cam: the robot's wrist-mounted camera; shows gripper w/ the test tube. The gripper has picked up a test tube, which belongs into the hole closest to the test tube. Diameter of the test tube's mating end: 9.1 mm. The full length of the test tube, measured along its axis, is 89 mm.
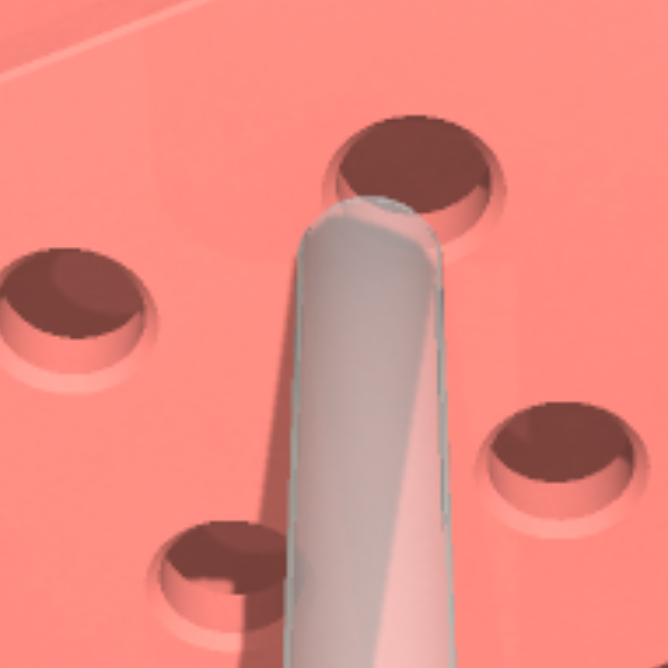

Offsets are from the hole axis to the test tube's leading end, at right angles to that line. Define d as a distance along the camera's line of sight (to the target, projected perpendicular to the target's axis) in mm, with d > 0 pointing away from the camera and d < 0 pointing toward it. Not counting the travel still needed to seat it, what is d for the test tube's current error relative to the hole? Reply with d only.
3.0

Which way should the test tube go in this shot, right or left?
It should go right.
